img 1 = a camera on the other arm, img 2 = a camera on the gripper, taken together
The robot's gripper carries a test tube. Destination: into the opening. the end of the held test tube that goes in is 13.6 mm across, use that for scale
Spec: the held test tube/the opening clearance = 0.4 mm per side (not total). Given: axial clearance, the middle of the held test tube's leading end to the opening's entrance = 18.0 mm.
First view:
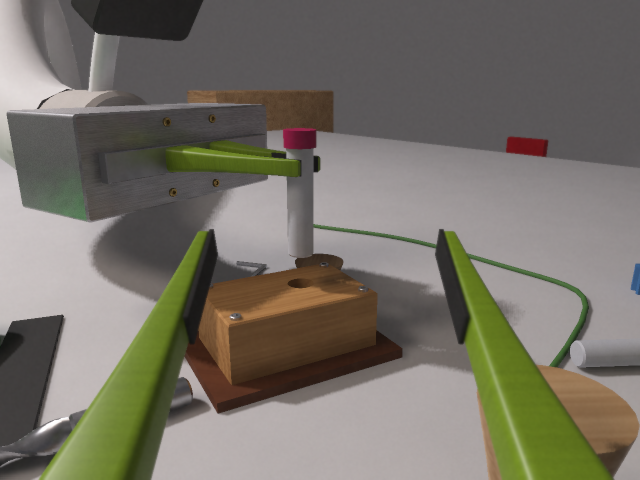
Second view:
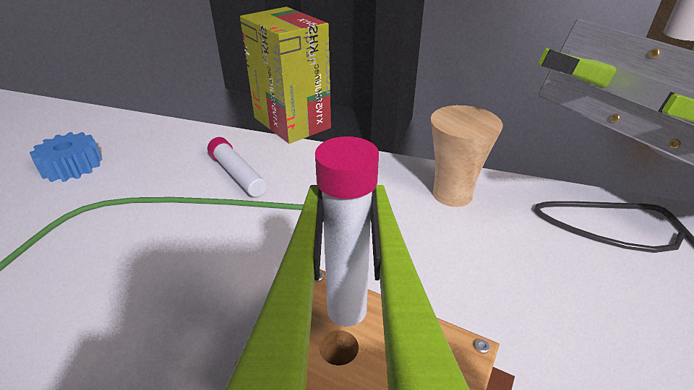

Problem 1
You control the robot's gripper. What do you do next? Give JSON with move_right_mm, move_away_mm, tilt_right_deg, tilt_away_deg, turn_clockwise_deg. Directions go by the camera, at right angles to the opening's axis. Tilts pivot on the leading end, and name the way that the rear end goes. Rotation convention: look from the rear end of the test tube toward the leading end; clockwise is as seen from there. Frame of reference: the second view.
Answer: {"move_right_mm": -3.0, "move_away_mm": -2.3, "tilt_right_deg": 0, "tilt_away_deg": 0, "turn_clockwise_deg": 0}
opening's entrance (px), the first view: [300, 283]
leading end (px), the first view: [300, 254]
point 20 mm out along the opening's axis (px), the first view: [300, 248]
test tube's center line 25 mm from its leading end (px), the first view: [300, 208]
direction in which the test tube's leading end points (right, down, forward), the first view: [-0.01, 0.95, 0.30]
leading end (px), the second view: [347, 311]
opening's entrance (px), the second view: [338, 347]
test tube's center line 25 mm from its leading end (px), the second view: [347, 260]
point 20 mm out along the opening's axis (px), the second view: [338, 313]
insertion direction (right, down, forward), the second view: [0.00, 0.79, 0.61]
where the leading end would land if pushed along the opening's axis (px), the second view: [347, 341]
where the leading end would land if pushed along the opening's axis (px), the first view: [301, 285]

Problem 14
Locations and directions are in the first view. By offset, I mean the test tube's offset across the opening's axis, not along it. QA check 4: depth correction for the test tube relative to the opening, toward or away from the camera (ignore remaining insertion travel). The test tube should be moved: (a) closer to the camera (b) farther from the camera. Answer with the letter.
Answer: b

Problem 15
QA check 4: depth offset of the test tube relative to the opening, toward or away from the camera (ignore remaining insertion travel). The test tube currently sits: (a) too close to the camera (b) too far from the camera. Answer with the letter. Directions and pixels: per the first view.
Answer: a
